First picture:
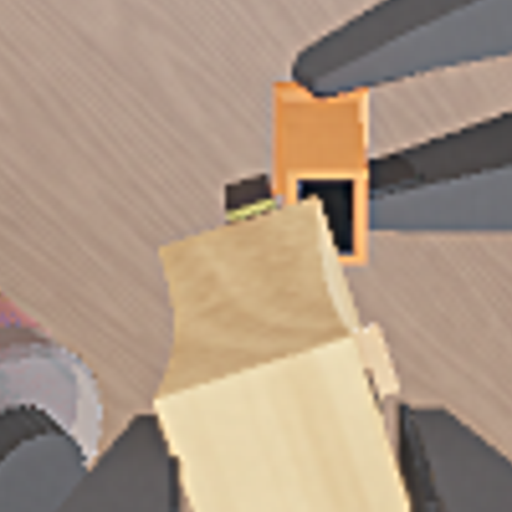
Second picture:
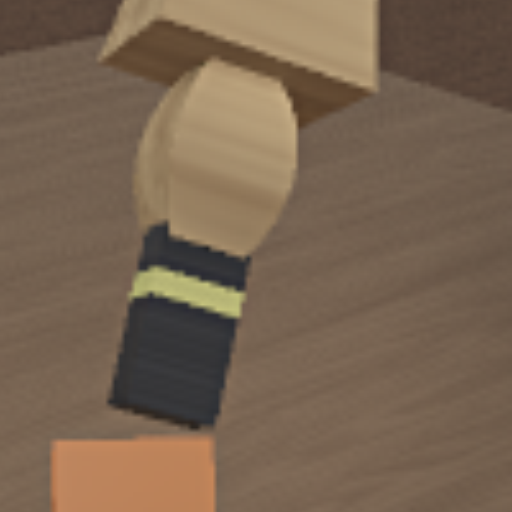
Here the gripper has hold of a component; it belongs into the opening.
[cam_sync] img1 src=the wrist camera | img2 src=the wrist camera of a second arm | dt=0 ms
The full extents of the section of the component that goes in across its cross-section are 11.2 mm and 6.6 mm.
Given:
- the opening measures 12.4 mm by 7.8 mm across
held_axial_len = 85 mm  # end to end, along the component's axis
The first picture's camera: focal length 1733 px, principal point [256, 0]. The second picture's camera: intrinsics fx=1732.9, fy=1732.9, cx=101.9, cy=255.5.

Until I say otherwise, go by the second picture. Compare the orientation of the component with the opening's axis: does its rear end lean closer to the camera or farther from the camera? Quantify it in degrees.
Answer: 2° closer

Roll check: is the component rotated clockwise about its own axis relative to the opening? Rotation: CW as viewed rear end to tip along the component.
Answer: no

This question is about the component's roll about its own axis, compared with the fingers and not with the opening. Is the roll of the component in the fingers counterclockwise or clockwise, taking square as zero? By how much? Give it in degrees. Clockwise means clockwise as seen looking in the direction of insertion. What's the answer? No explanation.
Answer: 18° counterclockwise

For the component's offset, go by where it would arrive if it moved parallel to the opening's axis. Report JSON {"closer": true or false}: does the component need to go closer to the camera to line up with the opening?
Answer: {"closer": true}
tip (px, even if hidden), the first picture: [257, 212]
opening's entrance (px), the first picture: [326, 218]
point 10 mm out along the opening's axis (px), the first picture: [328, 255]
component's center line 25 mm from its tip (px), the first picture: [265, 273]
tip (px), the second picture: [161, 416]
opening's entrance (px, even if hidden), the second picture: [129, 448]
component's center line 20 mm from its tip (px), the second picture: [196, 251]
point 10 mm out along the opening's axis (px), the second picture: [126, 358]
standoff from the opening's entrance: 5.3 mm
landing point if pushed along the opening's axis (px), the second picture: [163, 462]
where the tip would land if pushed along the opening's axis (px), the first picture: [257, 192]

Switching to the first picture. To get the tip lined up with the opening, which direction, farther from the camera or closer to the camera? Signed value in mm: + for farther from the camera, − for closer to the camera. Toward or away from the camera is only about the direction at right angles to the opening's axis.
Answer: 4.9

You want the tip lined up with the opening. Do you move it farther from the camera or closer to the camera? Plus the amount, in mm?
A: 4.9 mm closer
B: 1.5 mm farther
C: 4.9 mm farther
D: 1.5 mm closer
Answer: C
